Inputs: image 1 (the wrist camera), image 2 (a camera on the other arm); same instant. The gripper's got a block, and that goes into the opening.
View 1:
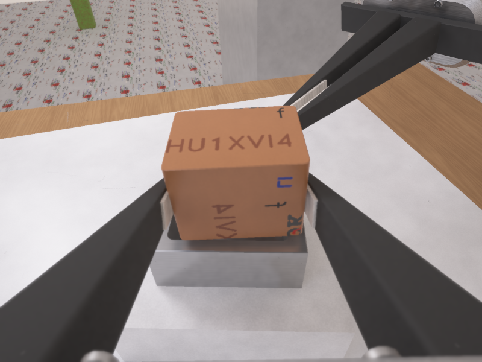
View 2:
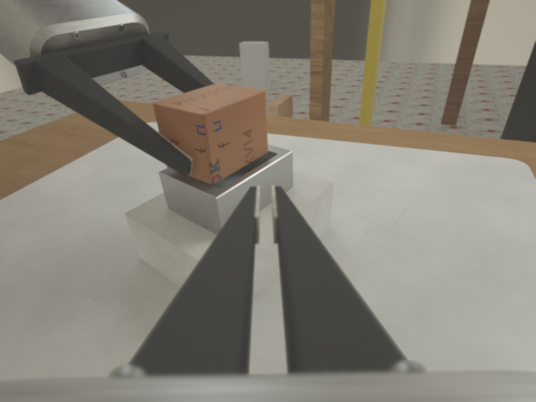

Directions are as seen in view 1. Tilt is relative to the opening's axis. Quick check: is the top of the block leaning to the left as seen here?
Yes.
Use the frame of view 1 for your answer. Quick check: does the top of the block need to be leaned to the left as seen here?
No.
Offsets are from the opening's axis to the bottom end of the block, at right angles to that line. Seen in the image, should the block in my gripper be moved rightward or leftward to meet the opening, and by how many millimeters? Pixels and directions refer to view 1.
Leftward, 5.4 mm
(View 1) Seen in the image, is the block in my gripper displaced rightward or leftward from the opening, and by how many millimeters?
Rightward, 5.4 mm
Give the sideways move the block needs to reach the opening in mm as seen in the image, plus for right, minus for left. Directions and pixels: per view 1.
-5.4 mm
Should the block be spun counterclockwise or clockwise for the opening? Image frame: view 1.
Clockwise
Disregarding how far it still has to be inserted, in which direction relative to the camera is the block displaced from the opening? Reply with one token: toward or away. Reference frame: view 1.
toward
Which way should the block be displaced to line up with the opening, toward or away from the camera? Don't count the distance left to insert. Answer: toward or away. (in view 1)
away
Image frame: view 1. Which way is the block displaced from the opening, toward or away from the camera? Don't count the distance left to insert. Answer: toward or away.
toward
